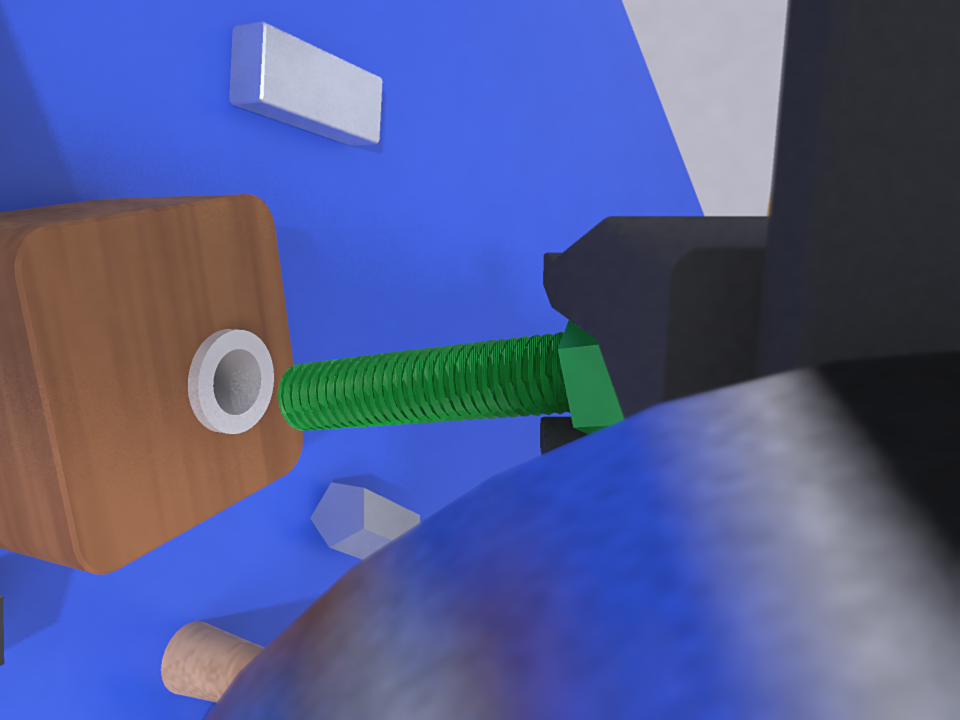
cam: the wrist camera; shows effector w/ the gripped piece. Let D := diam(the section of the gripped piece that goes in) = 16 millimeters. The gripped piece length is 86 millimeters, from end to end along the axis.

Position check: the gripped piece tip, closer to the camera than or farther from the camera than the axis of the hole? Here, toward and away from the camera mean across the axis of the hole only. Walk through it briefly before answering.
Tip at (300, 397), hole at (238, 382)
Gap along the axis ≈ 22.1 mm
Pushed straight in, it lands at (229, 389)
Its miss has a component of 7.4 px closer to the camera
Scale that way ≈ 2.96 px/mm
Offset = 7.4 / 2.96 = 2.5 mm
Answer: closer
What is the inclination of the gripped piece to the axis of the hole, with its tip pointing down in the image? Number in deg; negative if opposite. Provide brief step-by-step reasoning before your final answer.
Tip at (300, 397)
50 mm back along its center line: (485, 380)
If it were straight, that would be at (491, 418)
The difference has a component of 37.4 px up in the image
At about 4.94 px/mm, that's 37.4 / 4.94 = 7.6 mm
Its rear end leans asin(7.6 / 50) = 9° that way, so its tip points down in the image
Answer: 9
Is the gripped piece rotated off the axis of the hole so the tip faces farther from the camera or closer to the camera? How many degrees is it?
farther, 3 deg
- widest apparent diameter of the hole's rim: 66 px
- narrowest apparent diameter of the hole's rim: 48 px
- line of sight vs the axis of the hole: 46 deg
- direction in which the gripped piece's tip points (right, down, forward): [-0.85, 0.09, 0.52]
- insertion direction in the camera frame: [-0.87, -0.07, 0.48]
